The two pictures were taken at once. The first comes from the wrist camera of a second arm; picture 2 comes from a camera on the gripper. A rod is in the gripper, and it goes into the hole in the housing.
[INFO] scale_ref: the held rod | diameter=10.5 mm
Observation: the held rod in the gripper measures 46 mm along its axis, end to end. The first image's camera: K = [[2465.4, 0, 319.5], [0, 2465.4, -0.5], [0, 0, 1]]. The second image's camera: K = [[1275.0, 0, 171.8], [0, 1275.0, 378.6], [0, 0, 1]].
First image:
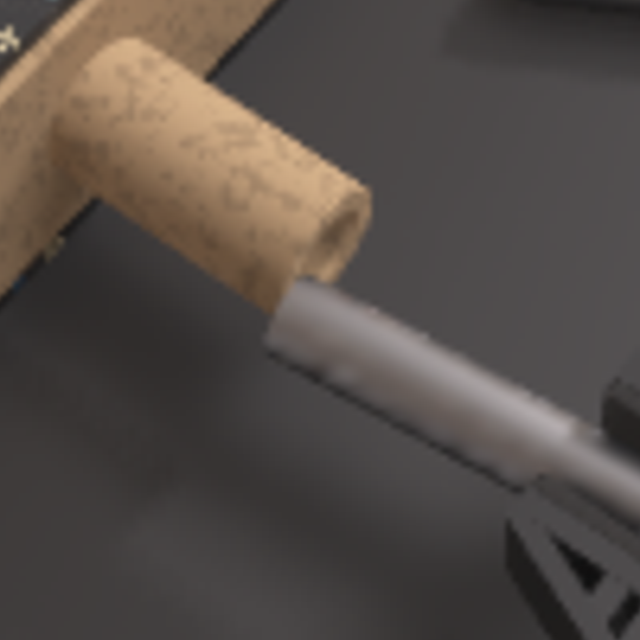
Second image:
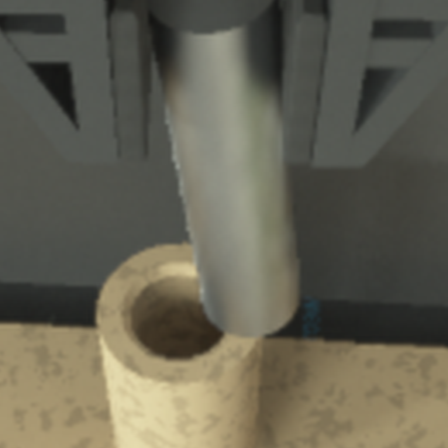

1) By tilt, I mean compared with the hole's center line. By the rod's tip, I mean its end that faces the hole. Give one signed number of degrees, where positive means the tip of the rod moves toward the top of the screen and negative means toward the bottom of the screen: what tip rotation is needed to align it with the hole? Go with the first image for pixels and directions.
5.6
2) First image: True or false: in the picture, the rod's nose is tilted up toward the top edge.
False
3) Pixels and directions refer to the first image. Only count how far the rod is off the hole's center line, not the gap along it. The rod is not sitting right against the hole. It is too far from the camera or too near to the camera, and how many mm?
Too near to the camera, by 0.8 mm.
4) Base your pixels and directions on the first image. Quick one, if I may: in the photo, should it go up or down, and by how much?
Up, 7.8 mm
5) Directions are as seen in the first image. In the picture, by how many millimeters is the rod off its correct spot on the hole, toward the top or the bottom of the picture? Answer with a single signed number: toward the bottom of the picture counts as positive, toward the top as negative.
+7.8 mm
